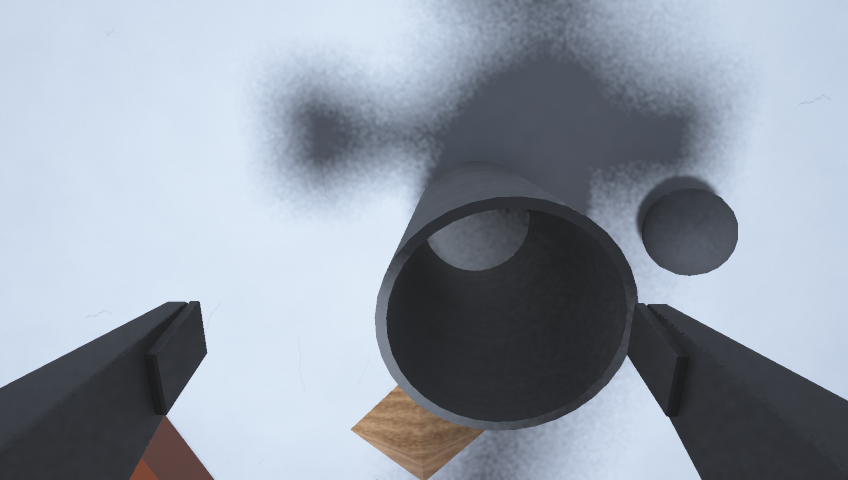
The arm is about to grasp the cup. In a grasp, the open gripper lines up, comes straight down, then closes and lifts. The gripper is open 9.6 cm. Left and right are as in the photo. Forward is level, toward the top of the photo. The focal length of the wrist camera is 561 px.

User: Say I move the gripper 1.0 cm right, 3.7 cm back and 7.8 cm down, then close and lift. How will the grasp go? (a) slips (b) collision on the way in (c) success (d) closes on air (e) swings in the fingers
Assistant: b

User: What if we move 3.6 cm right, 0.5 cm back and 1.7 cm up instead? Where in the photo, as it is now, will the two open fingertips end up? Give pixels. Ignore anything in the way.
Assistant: [357, 391] and [835, 392]

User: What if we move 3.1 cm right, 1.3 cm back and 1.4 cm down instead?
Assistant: [351, 345] and [722, 346]

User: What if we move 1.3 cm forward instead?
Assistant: [196, 275] and [637, 277]

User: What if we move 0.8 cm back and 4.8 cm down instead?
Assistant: [263, 272] and [572, 274]
